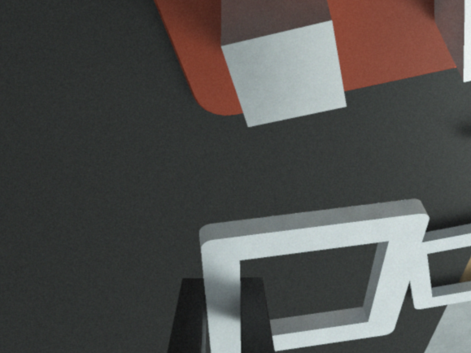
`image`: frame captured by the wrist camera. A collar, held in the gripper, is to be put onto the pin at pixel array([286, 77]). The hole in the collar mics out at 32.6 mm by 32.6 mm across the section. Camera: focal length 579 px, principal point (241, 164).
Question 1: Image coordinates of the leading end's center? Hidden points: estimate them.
(305, 278)

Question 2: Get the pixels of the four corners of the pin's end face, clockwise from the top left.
(221, 46), (331, 20), (346, 106), (248, 127)

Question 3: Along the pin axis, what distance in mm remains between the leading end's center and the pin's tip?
29.2 mm

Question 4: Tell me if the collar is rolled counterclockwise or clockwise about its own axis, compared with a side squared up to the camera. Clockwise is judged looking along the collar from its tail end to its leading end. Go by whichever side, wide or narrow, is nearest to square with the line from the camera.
clockwise

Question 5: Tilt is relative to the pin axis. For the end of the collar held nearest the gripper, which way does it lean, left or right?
right

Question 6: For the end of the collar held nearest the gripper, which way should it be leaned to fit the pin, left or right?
left

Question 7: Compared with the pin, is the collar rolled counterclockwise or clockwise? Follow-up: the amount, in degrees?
clockwise, 14°

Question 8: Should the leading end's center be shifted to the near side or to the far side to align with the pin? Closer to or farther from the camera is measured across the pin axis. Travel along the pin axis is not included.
near side

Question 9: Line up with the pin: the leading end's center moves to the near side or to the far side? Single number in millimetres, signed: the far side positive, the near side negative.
-37.4
